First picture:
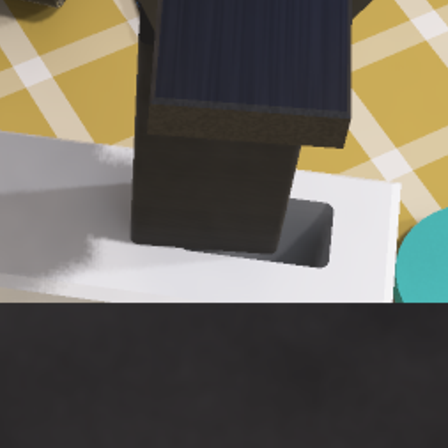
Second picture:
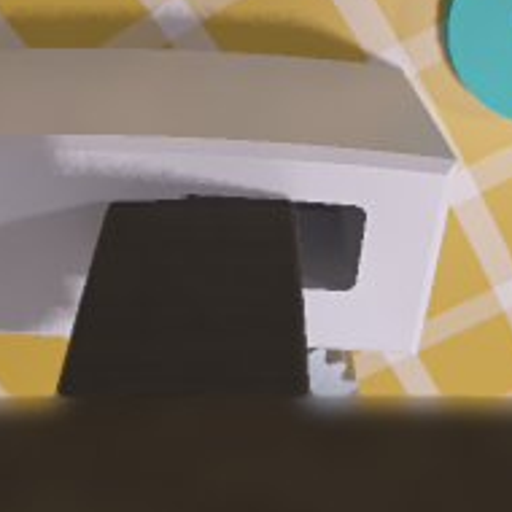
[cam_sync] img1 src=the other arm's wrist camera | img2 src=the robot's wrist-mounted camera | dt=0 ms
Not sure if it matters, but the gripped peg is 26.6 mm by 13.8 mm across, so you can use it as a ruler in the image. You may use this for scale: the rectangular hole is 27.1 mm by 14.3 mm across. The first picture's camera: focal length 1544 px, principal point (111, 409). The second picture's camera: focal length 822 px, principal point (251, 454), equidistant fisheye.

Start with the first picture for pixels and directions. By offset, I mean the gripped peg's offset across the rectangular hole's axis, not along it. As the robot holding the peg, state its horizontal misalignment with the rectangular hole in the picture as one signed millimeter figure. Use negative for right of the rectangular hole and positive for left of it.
+9.5 mm
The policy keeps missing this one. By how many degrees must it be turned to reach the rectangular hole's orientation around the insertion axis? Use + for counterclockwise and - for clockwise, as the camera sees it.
-4°
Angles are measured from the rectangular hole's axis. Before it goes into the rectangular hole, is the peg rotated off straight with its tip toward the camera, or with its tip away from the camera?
It's rotated with its tip away from the camera.
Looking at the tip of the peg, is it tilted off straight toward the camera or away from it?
Away
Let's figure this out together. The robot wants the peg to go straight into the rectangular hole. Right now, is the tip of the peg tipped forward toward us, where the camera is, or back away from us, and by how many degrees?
Back away from us, 5 degrees.
